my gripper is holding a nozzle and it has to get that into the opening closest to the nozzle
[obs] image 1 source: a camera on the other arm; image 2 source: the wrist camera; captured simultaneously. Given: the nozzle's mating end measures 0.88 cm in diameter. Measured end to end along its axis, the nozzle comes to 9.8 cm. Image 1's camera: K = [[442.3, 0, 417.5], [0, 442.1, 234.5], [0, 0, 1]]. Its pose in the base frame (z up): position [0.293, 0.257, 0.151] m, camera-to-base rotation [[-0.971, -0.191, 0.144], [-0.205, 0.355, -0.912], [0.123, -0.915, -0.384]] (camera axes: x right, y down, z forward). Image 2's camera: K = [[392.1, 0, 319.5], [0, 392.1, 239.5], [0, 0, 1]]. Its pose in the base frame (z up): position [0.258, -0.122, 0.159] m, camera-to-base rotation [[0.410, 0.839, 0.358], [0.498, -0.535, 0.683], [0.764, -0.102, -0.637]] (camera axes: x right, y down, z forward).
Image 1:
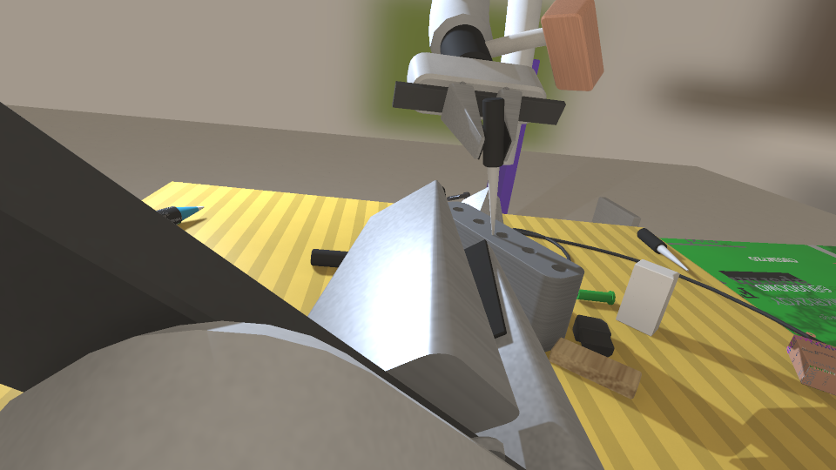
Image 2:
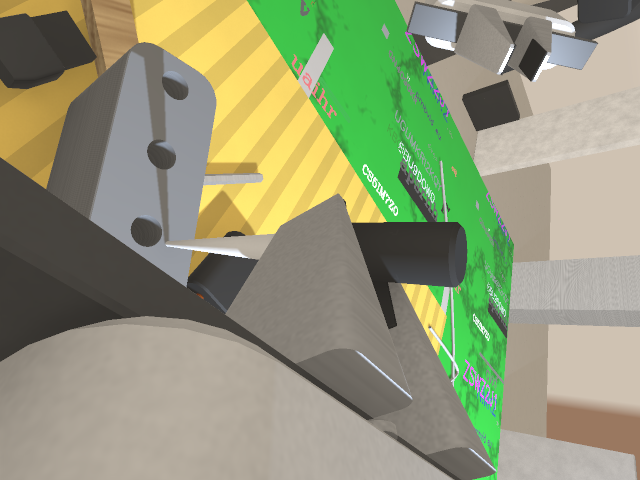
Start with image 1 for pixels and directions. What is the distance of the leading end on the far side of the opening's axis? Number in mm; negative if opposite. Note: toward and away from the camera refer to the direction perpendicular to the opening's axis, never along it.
-4

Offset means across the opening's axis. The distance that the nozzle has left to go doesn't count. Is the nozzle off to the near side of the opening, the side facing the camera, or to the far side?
near

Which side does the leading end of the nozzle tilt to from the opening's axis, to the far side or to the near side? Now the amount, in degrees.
far side, 3.6°

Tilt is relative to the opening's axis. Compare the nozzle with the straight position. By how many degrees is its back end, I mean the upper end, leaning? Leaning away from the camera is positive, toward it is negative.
-3.6°

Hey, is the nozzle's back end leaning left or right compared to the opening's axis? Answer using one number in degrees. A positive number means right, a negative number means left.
-10.2
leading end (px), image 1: (492, 234)
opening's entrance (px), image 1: (502, 235)
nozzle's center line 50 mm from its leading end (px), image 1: (493, 169)
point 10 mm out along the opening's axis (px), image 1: (505, 222)
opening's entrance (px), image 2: (146, 230)
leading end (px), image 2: (167, 243)
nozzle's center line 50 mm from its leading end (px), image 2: (283, 248)
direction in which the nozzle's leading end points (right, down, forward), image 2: [-0.85, -0.02, 0.52]
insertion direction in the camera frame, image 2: [-0.76, 0.10, 0.64]
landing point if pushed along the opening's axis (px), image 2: (167, 243)
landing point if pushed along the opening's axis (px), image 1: (492, 234)
